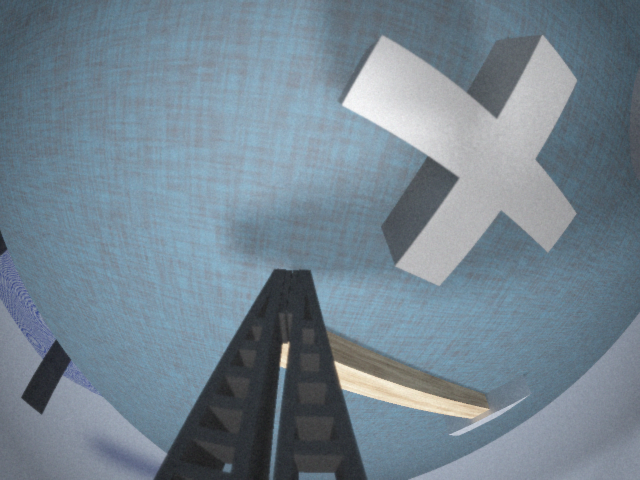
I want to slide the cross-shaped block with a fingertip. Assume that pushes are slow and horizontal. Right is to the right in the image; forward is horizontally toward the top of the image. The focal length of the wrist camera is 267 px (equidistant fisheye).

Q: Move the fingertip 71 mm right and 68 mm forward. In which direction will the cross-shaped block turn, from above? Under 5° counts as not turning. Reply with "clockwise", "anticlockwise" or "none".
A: clockwise
